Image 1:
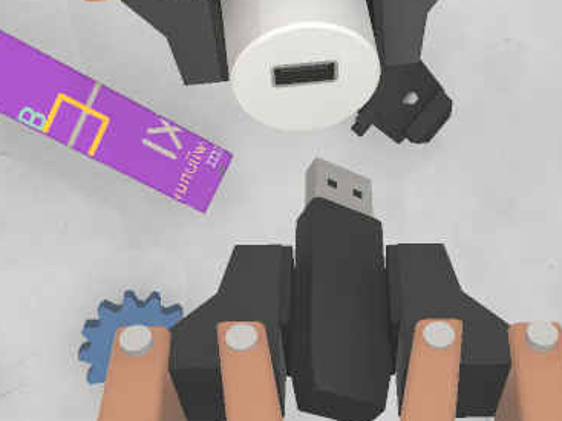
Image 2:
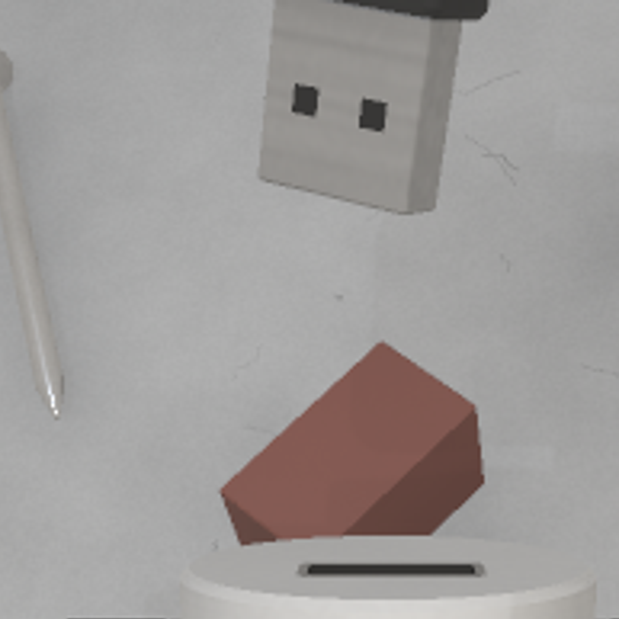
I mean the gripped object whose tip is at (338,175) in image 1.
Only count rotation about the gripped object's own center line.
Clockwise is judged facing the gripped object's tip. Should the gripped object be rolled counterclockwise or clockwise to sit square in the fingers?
clockwise

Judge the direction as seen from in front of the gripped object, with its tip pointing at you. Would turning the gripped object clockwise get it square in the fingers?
yes

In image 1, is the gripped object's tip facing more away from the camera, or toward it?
away
